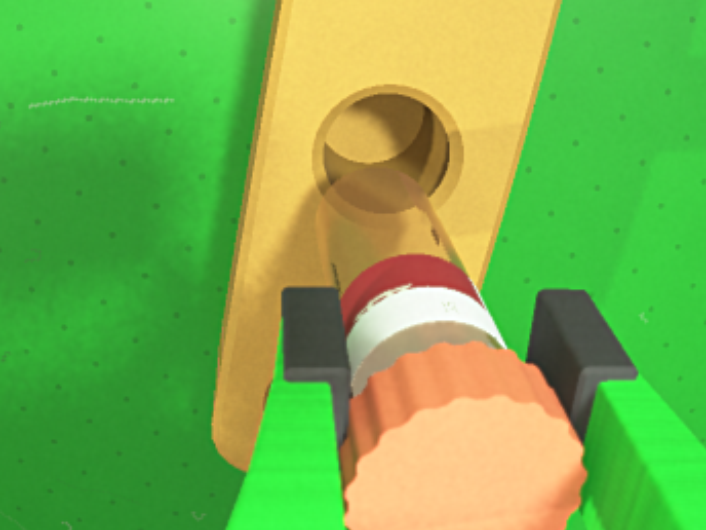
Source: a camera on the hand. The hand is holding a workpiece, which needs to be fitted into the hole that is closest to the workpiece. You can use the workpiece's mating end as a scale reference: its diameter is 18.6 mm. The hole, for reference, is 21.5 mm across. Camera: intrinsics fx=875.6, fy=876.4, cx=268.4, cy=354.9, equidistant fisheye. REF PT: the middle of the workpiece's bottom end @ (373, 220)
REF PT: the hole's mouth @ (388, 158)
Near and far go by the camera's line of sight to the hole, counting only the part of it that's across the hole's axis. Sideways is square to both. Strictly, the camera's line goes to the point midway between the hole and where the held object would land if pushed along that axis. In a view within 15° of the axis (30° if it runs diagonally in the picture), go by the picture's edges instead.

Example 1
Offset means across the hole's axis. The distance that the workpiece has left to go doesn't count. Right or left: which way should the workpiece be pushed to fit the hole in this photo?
It should be pushed to the right.

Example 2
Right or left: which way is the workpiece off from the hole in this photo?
It's off to the left.

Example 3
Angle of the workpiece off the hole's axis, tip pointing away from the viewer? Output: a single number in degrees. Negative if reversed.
-1

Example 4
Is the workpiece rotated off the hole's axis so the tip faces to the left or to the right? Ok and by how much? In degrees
left, 2 deg

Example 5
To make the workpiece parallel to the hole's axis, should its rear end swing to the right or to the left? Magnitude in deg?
left, 2 deg

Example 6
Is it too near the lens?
No

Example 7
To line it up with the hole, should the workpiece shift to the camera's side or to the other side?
the camera's side
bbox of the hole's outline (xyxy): [323, 96, 451, 218]
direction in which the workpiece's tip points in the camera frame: [-0.03, -0.52, 0.85]

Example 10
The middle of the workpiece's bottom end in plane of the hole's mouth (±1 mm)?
no
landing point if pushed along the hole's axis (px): (366, 196)
